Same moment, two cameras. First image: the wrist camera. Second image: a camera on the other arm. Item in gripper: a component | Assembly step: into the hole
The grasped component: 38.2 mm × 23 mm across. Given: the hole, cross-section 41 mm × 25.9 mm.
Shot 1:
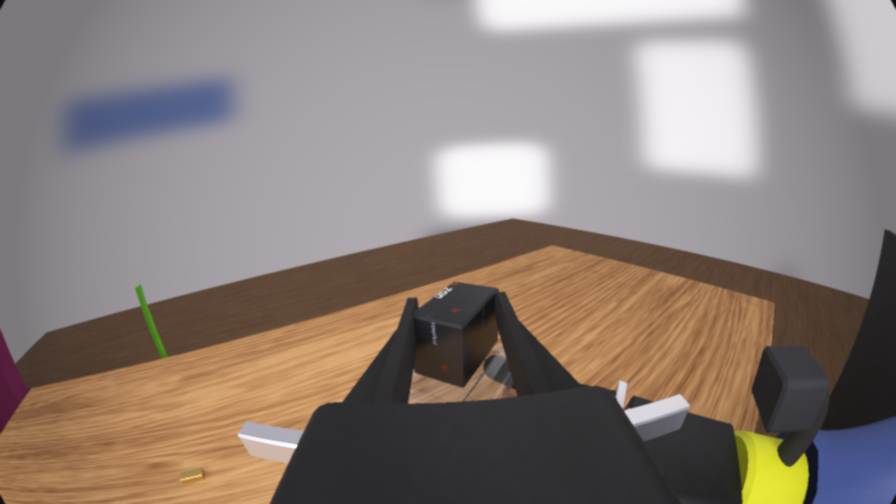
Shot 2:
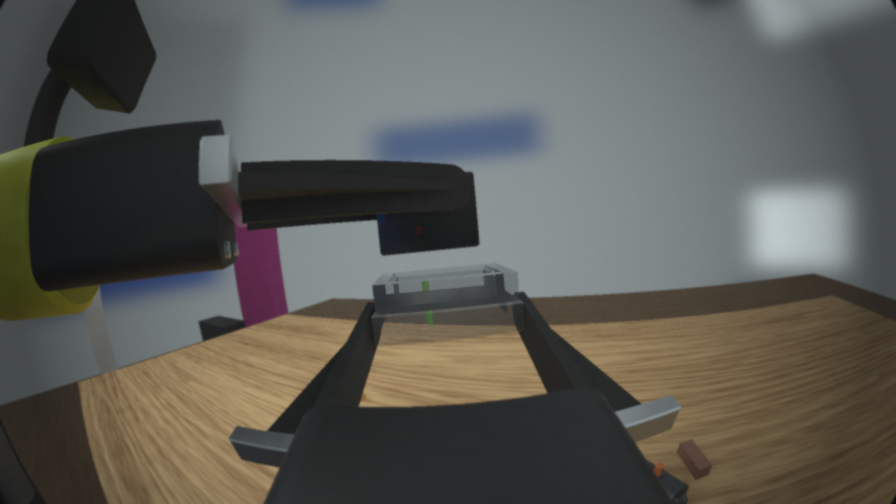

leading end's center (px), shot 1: (459, 358)
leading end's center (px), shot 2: (429, 248)
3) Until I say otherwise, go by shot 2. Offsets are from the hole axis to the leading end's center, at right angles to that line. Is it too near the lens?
Yes
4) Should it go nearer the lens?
No
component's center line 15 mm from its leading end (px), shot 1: (458, 330)
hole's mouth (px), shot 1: (455, 368)
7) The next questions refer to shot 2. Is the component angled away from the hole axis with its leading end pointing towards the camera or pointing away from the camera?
away
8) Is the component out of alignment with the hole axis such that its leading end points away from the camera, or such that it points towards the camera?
away
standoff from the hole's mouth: 1.09 cm
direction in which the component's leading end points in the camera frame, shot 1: [0.04, 0.96, 0.28]
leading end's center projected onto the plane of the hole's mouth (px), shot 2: (431, 274)
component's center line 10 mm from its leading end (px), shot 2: (427, 224)
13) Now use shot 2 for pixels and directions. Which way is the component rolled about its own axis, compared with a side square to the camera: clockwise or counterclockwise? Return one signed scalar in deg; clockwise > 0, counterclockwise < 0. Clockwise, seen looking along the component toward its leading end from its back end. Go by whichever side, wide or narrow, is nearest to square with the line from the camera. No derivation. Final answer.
-2
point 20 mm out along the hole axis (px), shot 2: (438, 226)
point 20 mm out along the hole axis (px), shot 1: (452, 333)
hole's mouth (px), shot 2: (442, 272)
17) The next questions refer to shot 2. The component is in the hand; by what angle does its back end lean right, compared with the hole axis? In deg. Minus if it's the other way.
-1
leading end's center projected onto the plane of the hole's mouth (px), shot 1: (460, 376)
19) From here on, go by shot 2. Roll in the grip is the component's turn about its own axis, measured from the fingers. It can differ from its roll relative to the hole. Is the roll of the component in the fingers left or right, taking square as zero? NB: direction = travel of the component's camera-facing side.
left
